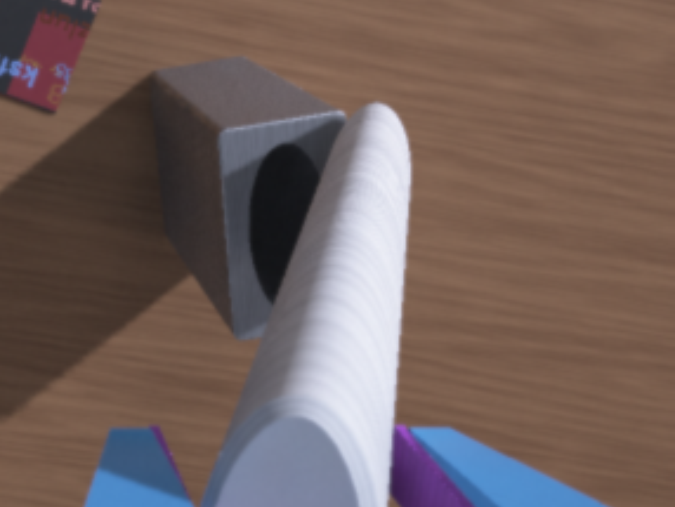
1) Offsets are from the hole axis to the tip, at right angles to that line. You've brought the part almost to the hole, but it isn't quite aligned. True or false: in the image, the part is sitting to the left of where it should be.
False

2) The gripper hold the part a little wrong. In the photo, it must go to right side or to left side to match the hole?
Left side

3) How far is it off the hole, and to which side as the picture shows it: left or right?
11.7 mm to the right

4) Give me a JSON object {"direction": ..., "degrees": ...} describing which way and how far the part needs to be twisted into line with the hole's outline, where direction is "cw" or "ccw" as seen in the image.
{"direction": "ccw", "degrees": 10}

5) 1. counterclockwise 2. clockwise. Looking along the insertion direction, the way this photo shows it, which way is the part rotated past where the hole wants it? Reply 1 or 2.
2

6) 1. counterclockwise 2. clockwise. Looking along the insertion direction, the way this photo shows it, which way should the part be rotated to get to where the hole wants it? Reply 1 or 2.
1

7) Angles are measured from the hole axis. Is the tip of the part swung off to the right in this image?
Yes.

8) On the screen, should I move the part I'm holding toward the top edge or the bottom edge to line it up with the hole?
bottom
